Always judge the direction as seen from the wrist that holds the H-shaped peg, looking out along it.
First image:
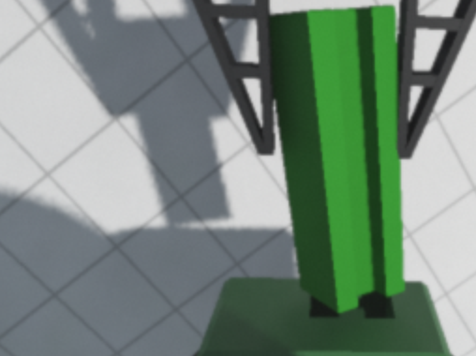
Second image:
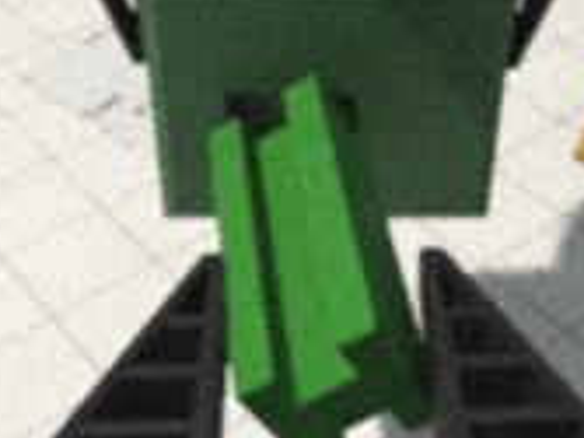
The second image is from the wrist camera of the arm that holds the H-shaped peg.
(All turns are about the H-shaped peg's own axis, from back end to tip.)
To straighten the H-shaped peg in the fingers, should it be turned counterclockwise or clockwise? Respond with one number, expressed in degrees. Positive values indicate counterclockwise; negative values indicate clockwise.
-28
